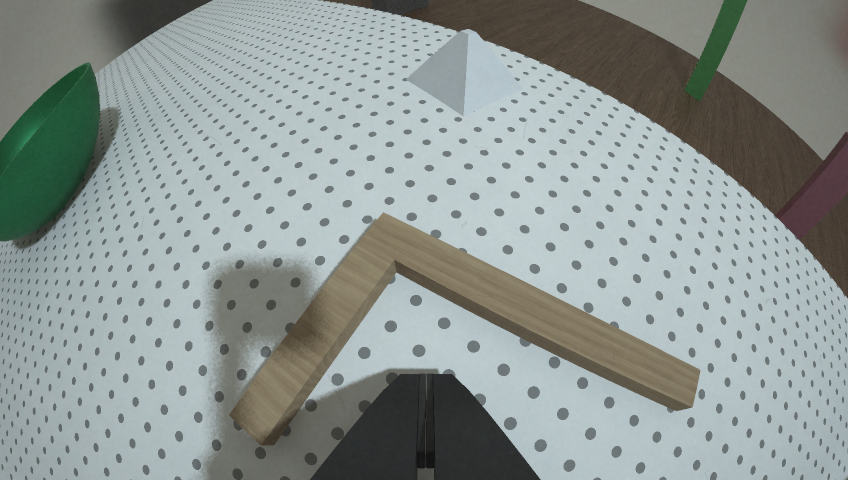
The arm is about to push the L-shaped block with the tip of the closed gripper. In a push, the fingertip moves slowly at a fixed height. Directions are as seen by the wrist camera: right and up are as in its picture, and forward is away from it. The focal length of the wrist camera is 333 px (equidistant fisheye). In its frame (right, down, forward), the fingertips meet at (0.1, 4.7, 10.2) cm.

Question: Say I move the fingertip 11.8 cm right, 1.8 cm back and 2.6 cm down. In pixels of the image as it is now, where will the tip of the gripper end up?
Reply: (715, 418)

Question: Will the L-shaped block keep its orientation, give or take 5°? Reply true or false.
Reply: true
